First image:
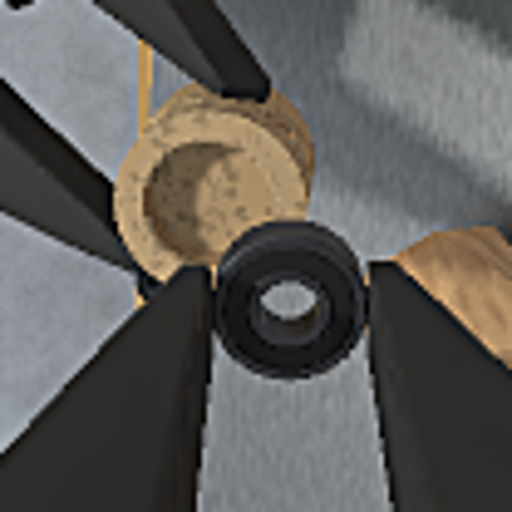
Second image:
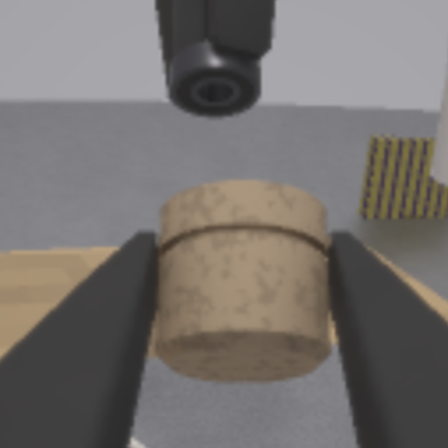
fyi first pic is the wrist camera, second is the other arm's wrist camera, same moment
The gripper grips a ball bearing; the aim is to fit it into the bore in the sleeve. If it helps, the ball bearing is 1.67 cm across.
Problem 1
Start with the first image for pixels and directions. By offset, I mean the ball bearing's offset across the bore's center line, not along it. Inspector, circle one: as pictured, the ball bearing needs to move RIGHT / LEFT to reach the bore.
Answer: Left
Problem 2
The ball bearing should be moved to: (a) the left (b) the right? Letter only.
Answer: a
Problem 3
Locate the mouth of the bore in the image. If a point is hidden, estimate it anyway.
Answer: [209, 205]
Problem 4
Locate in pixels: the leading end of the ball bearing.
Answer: [289, 290]
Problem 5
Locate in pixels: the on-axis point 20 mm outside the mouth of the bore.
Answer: [188, 258]
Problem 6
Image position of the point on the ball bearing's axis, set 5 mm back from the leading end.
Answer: [289, 308]
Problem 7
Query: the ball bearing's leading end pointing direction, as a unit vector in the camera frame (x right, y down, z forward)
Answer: [-0.02, -0.36, 0.93]
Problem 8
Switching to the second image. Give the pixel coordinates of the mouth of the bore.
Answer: [243, 216]
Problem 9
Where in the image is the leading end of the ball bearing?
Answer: [215, 92]
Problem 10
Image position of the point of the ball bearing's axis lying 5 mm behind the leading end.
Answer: [215, 70]
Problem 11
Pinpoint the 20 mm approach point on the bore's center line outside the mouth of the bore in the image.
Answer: [243, 105]
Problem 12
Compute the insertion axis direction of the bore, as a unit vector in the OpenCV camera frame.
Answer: [0.00, 0.93, -0.37]
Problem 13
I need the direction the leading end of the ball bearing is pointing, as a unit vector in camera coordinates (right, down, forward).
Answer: [0.03, 0.90, -0.43]
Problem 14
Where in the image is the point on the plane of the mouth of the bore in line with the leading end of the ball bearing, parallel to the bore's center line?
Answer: [213, 243]
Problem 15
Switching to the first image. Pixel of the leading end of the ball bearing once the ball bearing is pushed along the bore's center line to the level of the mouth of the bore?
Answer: [304, 207]
